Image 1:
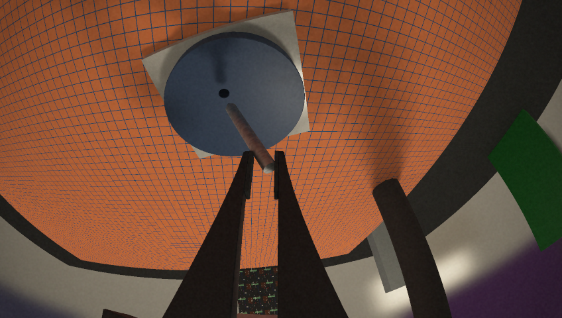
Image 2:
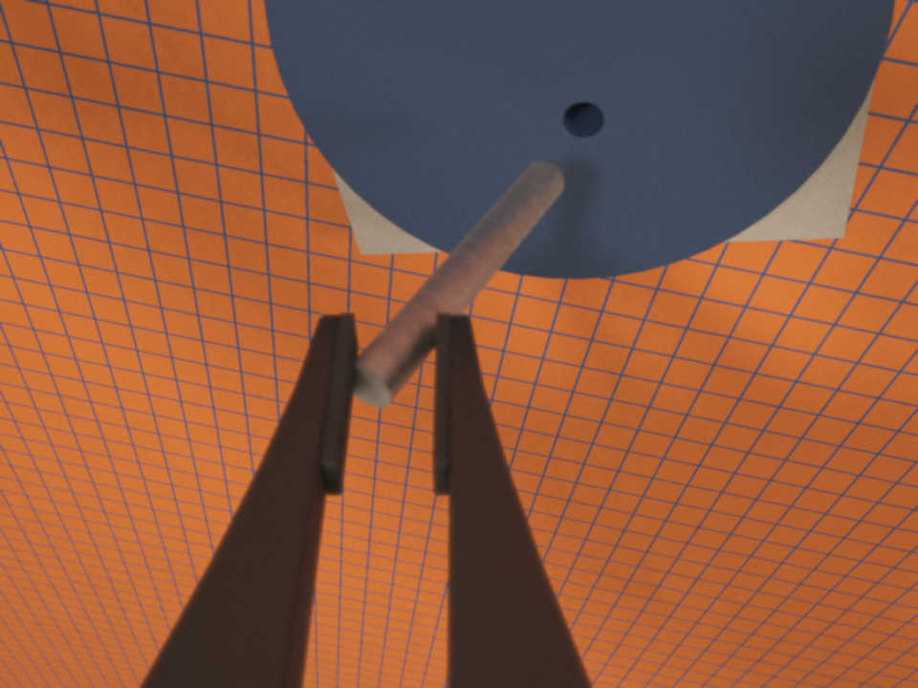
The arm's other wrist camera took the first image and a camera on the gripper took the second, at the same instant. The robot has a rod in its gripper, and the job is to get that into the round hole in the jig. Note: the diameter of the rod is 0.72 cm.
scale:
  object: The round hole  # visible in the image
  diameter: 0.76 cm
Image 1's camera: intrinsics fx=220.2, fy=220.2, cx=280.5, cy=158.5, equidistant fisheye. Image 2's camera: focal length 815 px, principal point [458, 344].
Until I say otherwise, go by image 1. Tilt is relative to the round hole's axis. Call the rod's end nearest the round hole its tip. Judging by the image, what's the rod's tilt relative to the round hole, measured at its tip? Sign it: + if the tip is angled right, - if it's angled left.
-20°

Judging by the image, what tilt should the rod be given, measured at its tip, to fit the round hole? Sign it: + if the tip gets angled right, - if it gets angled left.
20°

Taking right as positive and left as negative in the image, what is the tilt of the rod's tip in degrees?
-20°

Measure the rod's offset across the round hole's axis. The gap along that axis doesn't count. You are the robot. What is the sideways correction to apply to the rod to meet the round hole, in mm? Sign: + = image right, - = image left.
-4 mm

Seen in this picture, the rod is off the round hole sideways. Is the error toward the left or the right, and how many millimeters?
Toward the right, 4 mm

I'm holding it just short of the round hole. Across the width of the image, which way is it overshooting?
To the right.

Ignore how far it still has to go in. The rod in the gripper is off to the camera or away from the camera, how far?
To the camera, 1 mm.

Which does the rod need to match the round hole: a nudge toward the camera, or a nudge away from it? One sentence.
It needs a nudge away from the camera.

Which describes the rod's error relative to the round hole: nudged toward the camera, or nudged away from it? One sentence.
It's nudged toward the camera.
